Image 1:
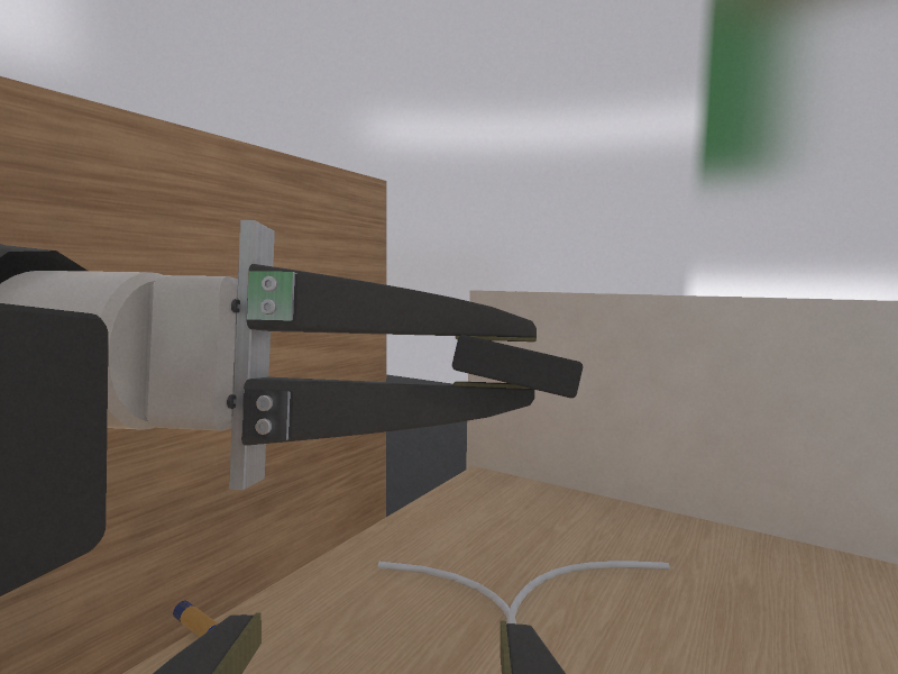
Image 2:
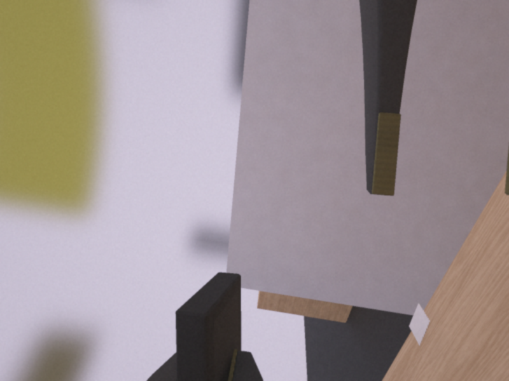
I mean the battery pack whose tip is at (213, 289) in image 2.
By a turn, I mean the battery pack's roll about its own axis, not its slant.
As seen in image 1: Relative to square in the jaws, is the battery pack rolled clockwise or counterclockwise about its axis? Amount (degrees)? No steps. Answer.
11° clockwise
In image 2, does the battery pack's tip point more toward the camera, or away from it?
Toward
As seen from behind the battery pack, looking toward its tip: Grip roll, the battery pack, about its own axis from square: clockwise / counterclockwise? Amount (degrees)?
11° counterclockwise
